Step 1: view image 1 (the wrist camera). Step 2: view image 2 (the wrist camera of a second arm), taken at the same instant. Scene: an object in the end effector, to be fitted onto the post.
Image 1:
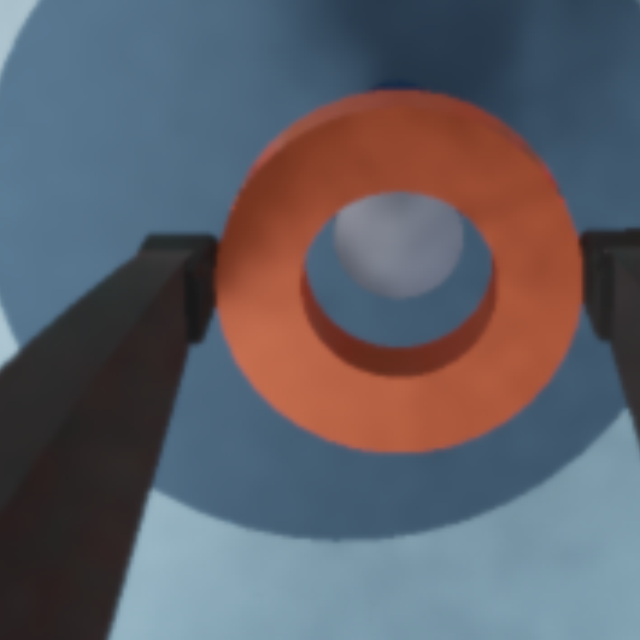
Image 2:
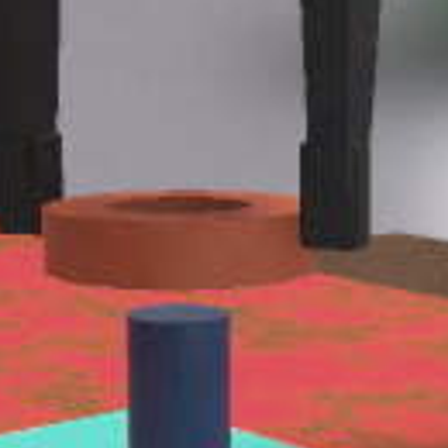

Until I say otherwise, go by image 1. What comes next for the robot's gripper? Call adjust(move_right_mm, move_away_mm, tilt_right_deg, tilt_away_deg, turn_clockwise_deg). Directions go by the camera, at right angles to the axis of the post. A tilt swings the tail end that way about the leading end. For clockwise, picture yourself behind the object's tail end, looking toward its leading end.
adjust(0.0, -0.9, 0, 0, 0)
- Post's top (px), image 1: (398, 237)
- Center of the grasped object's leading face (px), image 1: (399, 260)
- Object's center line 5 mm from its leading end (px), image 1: (399, 273)
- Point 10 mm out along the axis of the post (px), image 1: (398, 261)
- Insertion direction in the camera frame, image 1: [0.00, -0.14, 0.99]
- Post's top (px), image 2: (178, 312)
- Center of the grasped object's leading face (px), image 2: (179, 268)
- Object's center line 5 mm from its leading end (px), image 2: (179, 236)
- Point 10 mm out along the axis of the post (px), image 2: (177, 248)
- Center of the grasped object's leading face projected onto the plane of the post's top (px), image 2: (180, 311)
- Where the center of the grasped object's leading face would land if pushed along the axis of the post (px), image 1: (398, 243)

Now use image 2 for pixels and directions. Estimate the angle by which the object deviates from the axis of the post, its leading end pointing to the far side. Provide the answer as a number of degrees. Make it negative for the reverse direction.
0

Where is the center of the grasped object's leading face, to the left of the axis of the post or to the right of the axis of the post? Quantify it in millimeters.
Right, 0.3 mm

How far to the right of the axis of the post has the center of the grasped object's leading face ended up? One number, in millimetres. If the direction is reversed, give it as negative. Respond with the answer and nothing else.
0.3
